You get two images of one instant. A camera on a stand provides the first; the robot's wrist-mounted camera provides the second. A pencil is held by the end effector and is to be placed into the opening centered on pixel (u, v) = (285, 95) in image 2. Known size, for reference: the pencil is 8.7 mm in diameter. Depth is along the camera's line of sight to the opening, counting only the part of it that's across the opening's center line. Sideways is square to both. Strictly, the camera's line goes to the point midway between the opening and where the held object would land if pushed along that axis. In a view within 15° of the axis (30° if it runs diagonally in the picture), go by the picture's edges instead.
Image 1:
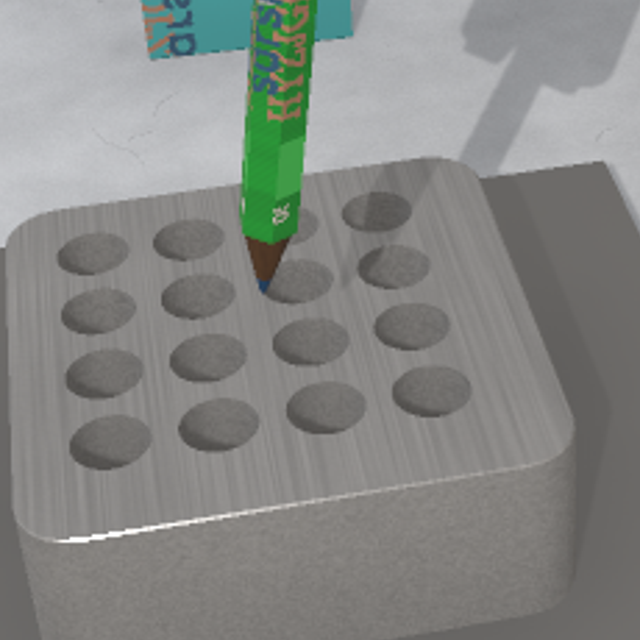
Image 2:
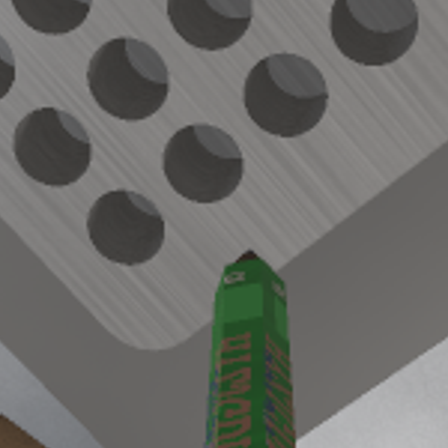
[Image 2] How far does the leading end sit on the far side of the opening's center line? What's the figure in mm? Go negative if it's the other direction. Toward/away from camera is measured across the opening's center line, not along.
11

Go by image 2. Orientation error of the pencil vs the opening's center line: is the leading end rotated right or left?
Left

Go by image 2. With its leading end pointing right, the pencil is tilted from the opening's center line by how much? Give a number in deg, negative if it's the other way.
-8

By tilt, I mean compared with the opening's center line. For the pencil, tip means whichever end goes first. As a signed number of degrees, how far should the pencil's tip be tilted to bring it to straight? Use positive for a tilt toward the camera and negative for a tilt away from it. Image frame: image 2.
+5°

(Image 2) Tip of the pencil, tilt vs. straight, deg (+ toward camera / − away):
-5°
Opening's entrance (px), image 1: (326, 407)
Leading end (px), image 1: (263, 291)
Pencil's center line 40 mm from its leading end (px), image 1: (280, 60)
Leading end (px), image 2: (249, 252)
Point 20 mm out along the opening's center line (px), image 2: (263, 134)
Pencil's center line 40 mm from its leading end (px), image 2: (249, 396)
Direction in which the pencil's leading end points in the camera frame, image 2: [0.00, -0.42, 0.91]
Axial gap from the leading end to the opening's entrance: 31 mm
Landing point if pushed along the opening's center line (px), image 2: (284, 175)
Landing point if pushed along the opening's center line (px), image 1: (281, 455)
